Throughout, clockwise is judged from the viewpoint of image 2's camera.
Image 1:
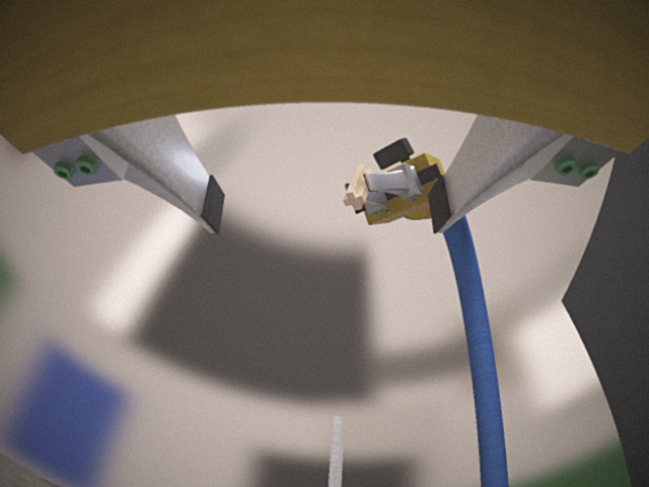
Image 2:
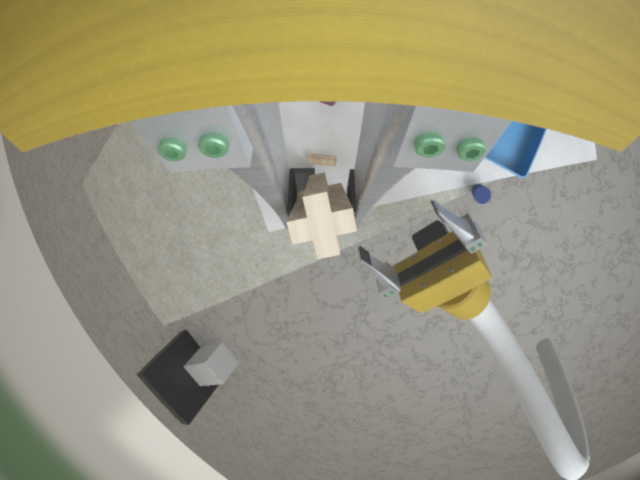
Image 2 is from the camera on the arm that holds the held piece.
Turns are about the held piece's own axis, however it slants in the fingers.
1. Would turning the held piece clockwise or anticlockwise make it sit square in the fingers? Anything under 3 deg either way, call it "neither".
Clockwise
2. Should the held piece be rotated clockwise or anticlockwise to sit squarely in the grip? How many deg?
Clockwise, 12 deg
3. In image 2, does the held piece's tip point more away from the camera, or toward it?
Away
